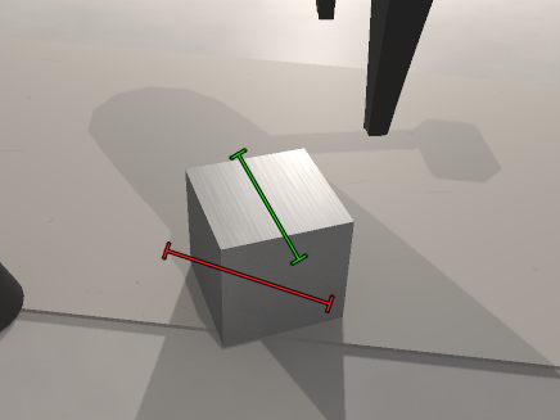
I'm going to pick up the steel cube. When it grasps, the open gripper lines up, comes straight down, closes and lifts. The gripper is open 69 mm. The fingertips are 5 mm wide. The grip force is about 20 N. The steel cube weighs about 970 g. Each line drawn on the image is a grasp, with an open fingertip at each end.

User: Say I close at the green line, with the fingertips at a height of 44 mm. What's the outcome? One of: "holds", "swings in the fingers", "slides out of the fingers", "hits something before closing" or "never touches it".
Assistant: holds
